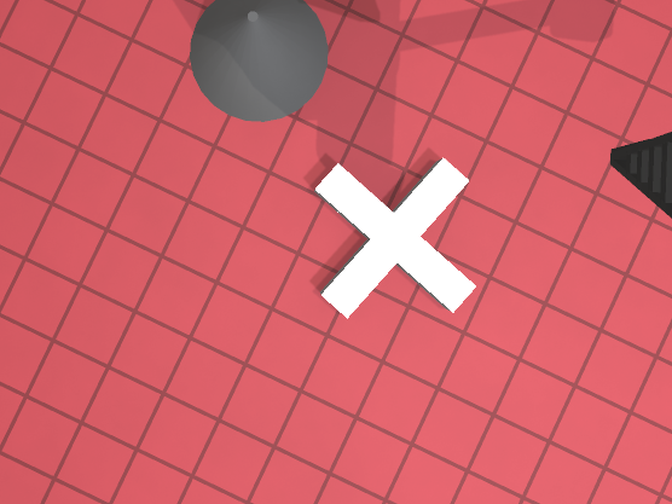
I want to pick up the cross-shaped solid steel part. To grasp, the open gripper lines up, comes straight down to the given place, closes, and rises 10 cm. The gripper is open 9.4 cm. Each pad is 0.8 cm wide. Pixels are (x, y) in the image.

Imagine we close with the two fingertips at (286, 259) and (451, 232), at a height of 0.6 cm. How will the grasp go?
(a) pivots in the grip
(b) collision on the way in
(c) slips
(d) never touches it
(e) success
e
